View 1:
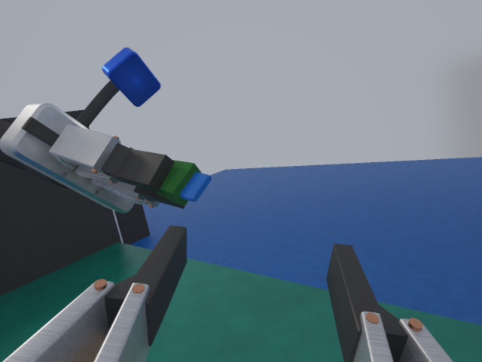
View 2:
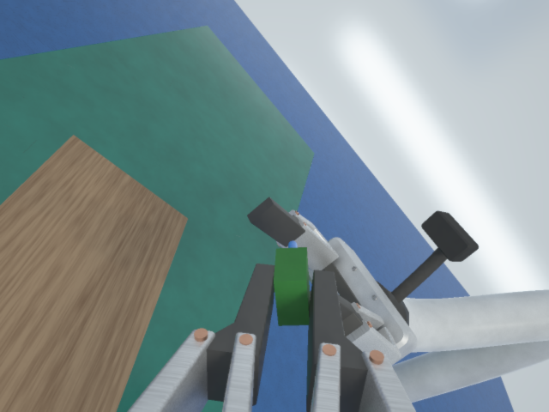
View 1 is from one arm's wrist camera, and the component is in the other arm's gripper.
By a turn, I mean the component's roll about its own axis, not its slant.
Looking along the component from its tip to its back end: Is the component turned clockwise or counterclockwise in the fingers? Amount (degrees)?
Clockwise, 8.8°
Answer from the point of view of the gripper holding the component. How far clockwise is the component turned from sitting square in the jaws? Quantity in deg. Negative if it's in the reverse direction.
-8.8
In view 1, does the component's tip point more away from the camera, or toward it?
Toward
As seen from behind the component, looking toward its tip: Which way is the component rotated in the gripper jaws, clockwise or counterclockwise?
Counterclockwise
